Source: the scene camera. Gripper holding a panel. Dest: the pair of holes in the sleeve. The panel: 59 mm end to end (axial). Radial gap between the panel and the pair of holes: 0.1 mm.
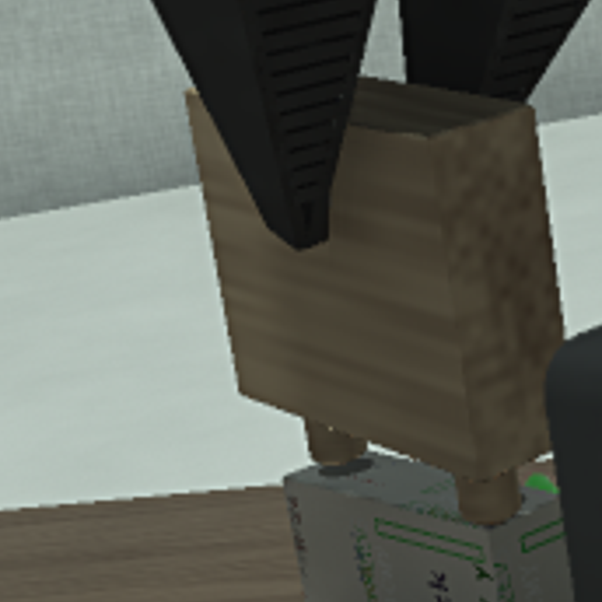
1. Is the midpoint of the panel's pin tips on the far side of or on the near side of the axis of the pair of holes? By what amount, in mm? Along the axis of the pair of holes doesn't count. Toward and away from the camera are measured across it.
Near side, 8.1 mm
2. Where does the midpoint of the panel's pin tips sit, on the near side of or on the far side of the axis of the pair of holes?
Near side
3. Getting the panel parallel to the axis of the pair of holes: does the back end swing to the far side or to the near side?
Far side
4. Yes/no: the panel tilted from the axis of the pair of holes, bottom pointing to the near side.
No
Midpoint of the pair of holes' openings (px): (418, 484)
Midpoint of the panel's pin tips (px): (412, 483)
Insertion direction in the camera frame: [0.14, 0.97, 0.22]
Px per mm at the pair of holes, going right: 6.7
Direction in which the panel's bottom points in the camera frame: [0.11, 0.95, 0.30]
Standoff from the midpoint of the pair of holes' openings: 2.9 mm
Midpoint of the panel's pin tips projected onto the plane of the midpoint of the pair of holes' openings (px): (415, 501)
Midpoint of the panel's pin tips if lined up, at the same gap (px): (415, 466)
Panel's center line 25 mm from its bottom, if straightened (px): (383, 321)
